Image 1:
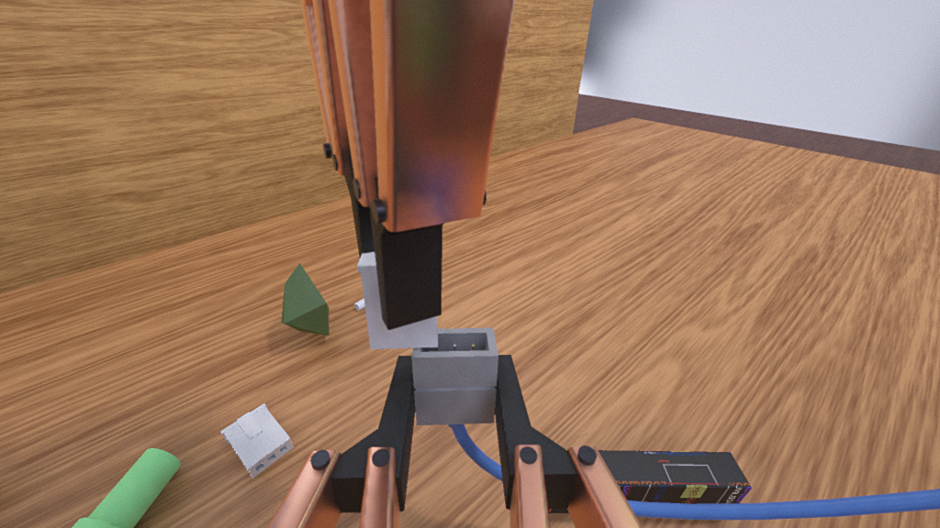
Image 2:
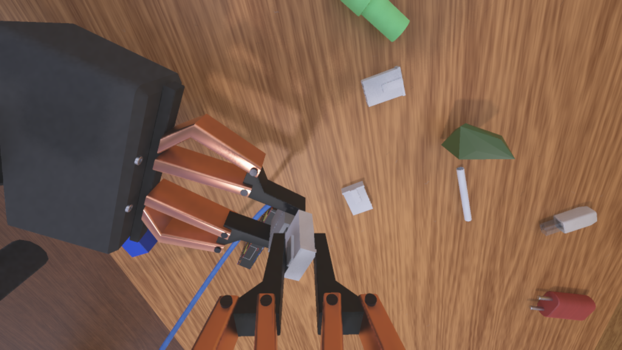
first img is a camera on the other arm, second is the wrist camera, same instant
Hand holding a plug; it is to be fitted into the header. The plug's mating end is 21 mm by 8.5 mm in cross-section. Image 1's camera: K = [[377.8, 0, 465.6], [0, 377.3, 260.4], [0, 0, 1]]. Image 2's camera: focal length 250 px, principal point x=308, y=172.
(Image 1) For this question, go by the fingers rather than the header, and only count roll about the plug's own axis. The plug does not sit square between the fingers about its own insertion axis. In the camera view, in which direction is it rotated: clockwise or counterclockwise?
Clockwise
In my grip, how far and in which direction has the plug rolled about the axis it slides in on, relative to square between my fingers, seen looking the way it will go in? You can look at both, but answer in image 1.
23° clockwise
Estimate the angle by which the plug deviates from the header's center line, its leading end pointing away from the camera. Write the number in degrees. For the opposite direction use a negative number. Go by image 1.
0
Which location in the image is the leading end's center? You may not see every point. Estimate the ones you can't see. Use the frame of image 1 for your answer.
x=405, y=340
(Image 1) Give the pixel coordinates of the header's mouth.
x=454, y=341
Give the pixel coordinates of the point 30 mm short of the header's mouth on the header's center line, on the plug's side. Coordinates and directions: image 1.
x=454, y=259
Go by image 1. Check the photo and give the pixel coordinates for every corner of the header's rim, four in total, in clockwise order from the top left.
x=422, y=333, x=486, y=332, x=489, y=350, x=420, y=351
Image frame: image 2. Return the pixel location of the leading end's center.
x=298, y=224
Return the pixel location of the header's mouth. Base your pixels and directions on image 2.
x=286, y=241
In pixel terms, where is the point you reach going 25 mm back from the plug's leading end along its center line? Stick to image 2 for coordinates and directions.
x=299, y=257
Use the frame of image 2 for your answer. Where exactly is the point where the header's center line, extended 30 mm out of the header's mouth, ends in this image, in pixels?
x=285, y=283
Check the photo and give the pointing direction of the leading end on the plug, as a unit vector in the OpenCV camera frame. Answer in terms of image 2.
[-0.06, -0.51, 0.86]
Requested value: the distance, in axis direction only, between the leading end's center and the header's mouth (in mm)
1 mm
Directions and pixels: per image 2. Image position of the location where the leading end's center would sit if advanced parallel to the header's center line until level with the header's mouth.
x=298, y=223
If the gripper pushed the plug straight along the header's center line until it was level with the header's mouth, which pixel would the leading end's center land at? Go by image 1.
x=405, y=341
